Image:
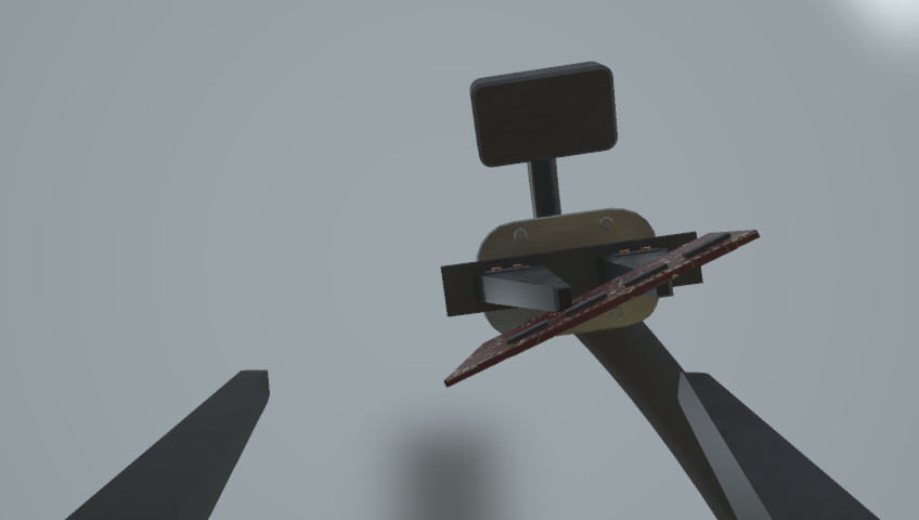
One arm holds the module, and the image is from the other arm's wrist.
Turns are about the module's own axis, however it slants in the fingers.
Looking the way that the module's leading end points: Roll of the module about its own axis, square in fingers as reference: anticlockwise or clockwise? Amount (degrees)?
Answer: 19° clockwise
